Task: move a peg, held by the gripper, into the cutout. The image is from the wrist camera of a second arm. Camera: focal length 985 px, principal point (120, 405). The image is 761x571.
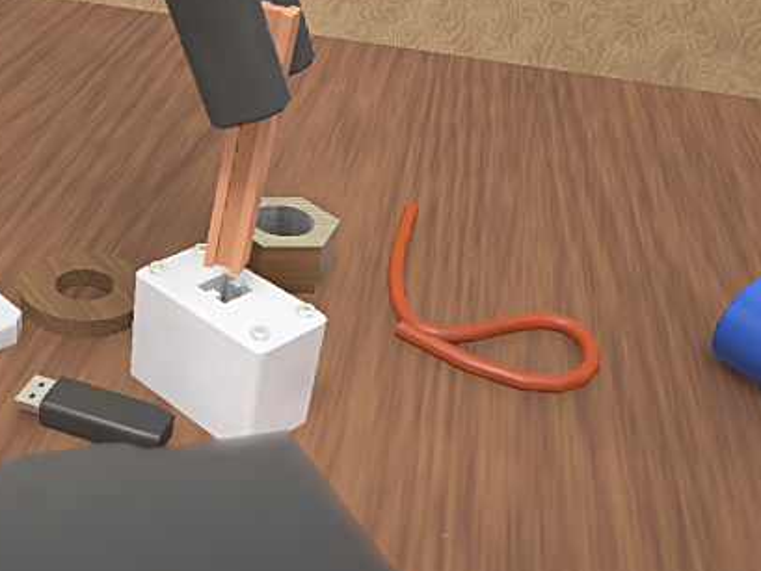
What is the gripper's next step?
Tilt the peg's top 3.7 degrees left and 4.0 degrees towards the camera, pivoting on its lower end. Roll it 28.8 degrees clockwise, as seen from its top. Move the peg 0.6 mm right and 3.8 mm away from the camera. Then push it straight in.
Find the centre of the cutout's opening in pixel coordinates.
(224, 287)
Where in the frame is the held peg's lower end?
(225, 263)
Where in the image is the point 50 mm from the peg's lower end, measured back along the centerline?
(259, 92)
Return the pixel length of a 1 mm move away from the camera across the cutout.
1.8
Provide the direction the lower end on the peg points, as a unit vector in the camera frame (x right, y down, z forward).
[-0.12, 0.81, 0.57]
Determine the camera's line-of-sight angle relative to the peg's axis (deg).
64.0 degrees
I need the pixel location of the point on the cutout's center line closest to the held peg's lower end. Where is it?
(228, 257)
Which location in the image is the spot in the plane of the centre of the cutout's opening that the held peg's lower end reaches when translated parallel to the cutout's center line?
(222, 293)
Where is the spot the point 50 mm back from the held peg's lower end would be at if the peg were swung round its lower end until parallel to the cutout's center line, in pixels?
(246, 95)
